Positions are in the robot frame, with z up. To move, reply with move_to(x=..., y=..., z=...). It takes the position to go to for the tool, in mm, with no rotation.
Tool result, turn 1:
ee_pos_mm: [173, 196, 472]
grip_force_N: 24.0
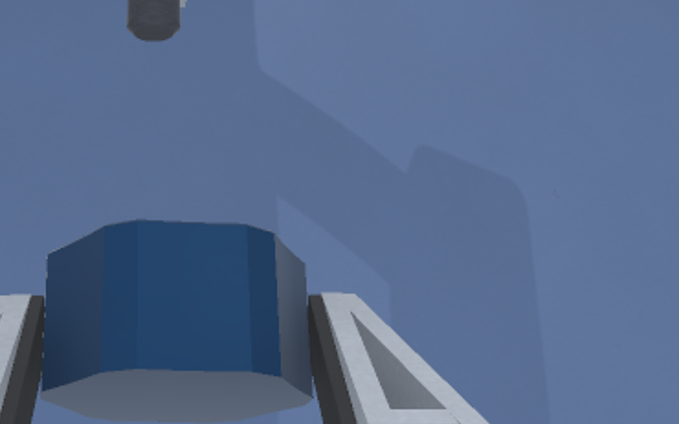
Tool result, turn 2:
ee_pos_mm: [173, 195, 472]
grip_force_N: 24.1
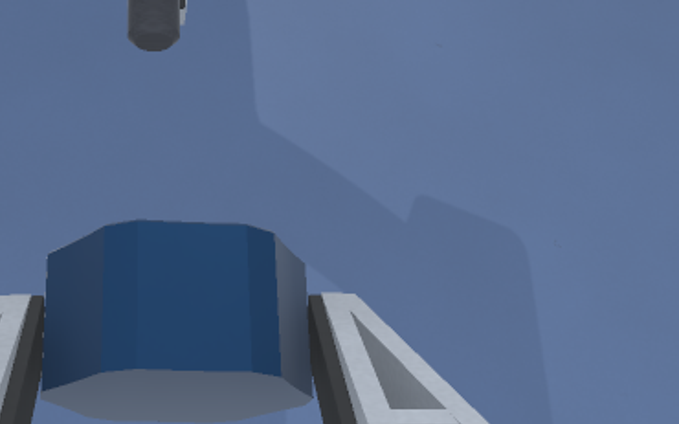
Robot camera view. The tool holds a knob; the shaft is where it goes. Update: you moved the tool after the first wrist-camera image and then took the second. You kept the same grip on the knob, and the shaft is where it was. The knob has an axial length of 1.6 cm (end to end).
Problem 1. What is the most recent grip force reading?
24.1 N
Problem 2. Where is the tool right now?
[173, 195, 472]
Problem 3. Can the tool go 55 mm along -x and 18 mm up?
move_to(x=118, y=195, z=490)
